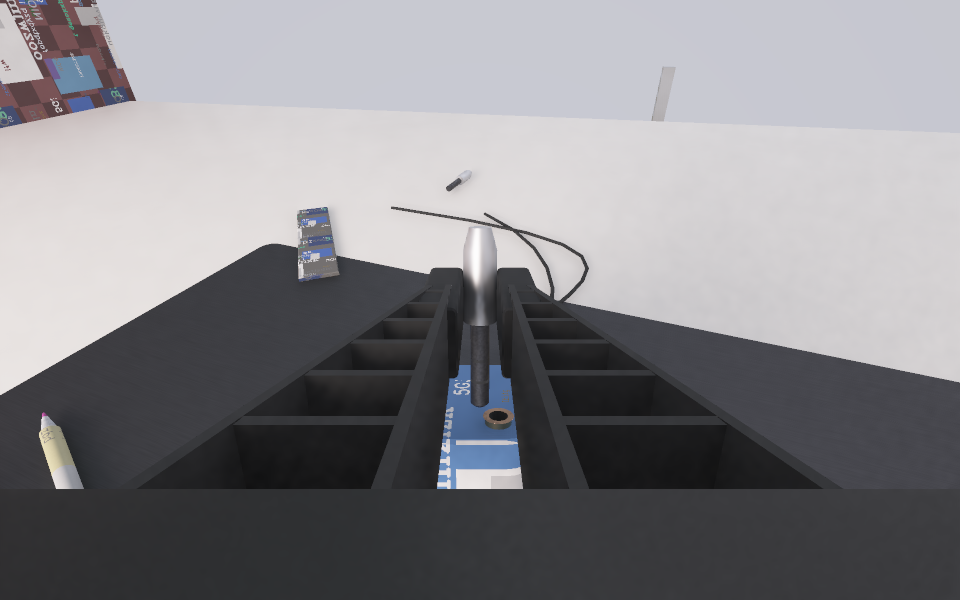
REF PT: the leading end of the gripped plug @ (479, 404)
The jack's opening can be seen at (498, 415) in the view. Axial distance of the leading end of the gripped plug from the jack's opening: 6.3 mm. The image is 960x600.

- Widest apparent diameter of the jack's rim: 19 px
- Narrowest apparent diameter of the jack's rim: 10 px
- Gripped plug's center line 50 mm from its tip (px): (480, 259)
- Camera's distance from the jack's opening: 15.9 cm
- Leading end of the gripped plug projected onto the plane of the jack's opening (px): (479, 420)
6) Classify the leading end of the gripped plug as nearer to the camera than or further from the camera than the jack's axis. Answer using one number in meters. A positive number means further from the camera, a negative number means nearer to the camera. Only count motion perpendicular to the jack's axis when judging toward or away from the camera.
-0.003
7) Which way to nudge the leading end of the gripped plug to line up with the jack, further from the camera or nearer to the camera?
Further
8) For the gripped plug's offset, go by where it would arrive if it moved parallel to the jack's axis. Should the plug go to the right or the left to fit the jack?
It should go to the right.
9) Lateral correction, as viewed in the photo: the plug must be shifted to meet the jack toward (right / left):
Right
